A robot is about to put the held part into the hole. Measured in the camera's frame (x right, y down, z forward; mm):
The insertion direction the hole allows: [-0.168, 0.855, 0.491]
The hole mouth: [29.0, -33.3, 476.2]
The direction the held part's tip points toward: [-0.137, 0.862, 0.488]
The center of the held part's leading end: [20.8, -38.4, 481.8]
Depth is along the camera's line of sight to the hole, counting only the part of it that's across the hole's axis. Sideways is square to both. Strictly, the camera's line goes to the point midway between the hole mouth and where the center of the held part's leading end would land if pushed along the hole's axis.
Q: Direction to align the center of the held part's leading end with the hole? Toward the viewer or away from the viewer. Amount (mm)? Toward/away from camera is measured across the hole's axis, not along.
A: toward, 6.1 mm
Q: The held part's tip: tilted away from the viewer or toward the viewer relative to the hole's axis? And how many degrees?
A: 0°
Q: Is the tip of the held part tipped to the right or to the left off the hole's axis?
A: right
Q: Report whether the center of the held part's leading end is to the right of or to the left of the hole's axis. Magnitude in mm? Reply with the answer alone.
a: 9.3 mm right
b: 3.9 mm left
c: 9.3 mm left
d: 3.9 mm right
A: c
